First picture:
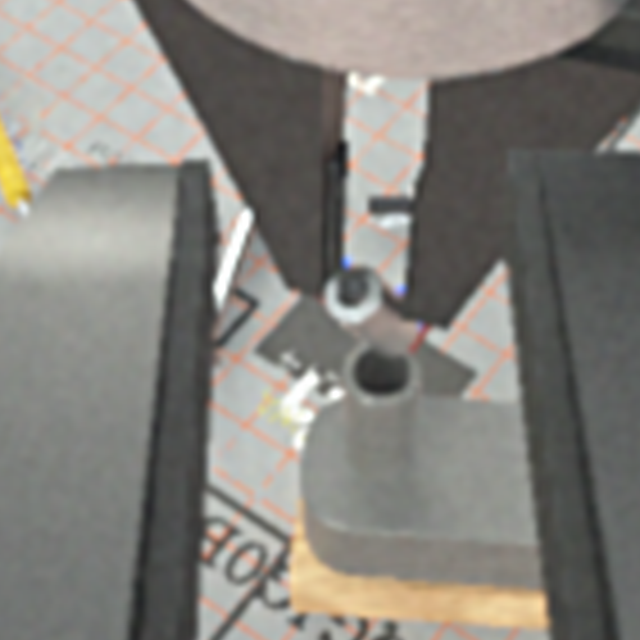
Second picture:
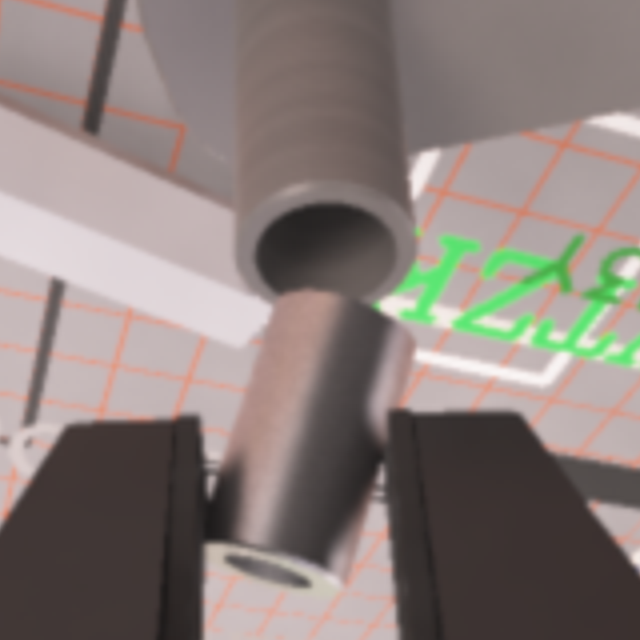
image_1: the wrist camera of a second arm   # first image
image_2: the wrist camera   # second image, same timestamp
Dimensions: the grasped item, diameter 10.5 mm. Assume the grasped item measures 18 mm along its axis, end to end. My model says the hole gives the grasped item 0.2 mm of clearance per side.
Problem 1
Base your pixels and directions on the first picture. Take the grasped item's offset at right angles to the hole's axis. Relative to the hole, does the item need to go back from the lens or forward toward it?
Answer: Forward toward the lens, 3 mm.
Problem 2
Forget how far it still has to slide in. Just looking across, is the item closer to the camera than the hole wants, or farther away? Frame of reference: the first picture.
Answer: farther away
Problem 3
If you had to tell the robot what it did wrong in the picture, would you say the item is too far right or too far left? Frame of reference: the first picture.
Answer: I'd say it's too far right.
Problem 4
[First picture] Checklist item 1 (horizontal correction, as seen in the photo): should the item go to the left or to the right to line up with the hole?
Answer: Left
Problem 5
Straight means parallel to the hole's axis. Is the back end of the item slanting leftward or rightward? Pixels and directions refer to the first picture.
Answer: It slants leftward.
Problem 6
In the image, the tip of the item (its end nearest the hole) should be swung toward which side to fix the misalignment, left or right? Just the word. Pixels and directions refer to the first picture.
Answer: left
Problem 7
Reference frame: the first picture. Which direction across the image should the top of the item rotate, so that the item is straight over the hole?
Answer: Right
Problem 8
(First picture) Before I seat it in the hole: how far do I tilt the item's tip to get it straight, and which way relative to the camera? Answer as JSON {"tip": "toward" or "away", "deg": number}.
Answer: {"tip": "toward", "deg": 12.2}
